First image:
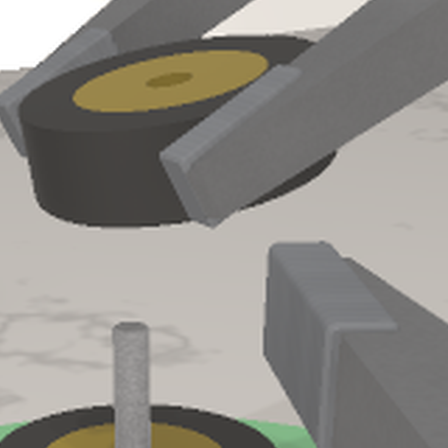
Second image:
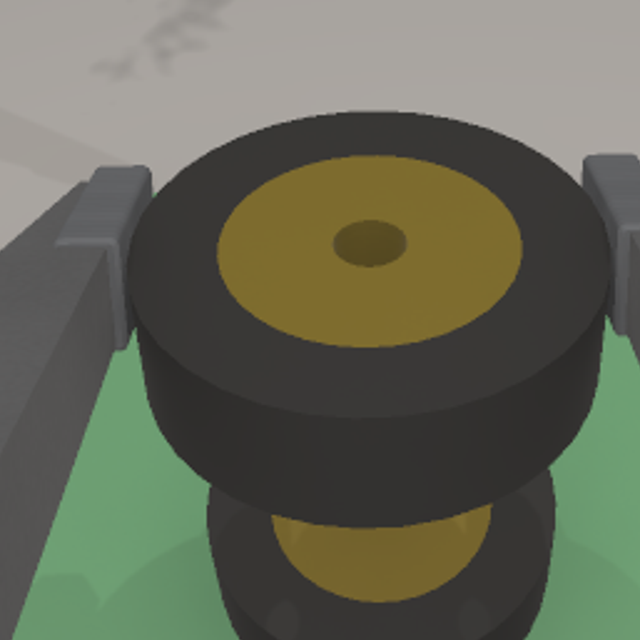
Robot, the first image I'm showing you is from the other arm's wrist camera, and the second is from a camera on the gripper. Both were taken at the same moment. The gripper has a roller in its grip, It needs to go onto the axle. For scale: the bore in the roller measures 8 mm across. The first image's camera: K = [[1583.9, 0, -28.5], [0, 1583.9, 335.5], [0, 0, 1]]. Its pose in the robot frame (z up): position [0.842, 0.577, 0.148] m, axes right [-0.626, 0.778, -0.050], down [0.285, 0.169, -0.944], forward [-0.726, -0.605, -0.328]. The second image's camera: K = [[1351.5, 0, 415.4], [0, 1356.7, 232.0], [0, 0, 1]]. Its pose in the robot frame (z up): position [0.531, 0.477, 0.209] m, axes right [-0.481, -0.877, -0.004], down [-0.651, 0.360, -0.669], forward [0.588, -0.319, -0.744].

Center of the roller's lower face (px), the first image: (185, 172)
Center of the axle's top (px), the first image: (130, 326)
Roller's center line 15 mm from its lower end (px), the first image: (170, 88)
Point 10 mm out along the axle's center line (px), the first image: (129, 271)
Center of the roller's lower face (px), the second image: (372, 355)
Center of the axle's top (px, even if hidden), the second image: (377, 403)
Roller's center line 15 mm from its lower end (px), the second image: (370, 253)
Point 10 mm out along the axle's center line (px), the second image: (375, 358)
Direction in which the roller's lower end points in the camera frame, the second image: [0.00, 0.79, 0.62]
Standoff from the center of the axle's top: 25.6 mm
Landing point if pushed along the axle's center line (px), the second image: (378, 475)
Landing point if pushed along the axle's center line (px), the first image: (185, 315)
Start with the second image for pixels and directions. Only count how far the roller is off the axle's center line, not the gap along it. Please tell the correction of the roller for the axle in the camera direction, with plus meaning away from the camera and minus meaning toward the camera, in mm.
+11.1 mm
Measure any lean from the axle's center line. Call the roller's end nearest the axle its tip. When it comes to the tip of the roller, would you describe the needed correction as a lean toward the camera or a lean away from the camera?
Away
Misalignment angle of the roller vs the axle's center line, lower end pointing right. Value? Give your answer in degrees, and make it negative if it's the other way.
-1
